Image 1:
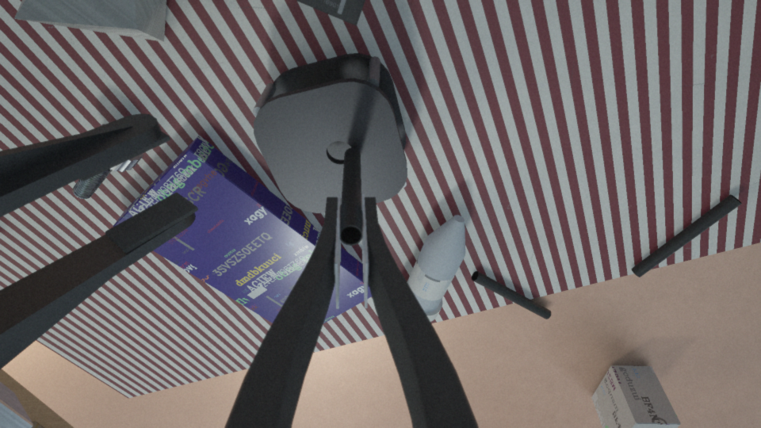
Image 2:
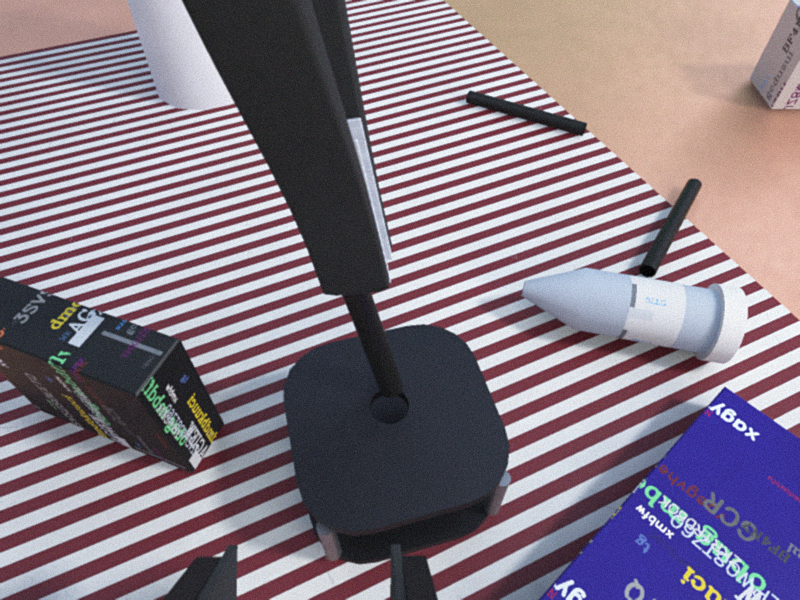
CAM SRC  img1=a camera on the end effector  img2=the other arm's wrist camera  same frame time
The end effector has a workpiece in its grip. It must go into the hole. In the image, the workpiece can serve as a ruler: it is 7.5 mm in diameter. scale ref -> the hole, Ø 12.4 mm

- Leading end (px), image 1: [352, 155]
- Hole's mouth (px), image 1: [339, 153]
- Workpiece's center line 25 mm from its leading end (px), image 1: [352, 177]
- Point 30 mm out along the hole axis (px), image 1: [332, 191]
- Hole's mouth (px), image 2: [389, 405]
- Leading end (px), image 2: [391, 387]
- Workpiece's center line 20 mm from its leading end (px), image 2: [377, 350]
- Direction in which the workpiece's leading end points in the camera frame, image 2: [0.19, 0.67, 0.72]
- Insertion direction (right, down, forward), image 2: [0.00, 0.63, 0.78]
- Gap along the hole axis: 1 mm
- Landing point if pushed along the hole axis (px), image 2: [391, 389]
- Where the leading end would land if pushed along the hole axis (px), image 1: [352, 154]

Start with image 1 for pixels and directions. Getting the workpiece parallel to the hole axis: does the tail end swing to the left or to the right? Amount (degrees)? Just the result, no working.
2° left

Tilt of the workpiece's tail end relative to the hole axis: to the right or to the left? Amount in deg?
2° right

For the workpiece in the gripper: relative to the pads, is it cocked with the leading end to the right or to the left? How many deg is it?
1° right

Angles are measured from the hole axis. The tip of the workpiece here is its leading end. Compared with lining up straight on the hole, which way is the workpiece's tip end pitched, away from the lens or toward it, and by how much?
Away from the lens, 12°
